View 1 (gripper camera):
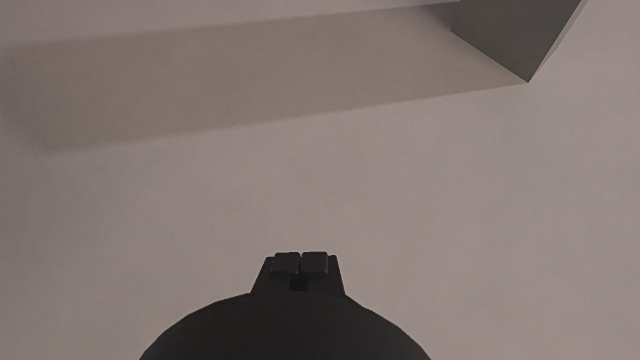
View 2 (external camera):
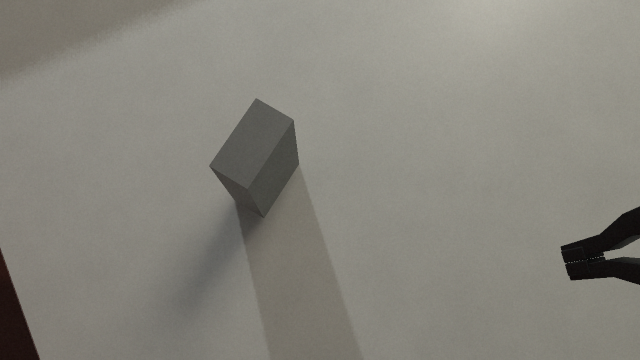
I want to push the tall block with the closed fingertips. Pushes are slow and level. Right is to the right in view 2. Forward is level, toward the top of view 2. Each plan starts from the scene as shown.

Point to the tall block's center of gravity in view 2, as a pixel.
(260, 164)

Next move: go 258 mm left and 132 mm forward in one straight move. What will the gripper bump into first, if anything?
Nothing

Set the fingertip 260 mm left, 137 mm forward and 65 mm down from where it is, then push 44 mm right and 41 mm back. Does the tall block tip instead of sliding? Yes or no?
Yes

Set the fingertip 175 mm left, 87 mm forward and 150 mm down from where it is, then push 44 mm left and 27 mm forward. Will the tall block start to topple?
No

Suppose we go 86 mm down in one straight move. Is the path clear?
Yes.

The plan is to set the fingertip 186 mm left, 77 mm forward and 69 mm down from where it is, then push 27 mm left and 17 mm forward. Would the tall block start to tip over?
Yes

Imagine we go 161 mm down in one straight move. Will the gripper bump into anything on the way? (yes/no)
yes

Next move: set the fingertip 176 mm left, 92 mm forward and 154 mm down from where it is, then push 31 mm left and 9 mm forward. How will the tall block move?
It slides, and turns counterclockwise by about 35° (seen from above).

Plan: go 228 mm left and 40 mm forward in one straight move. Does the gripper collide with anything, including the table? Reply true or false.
false
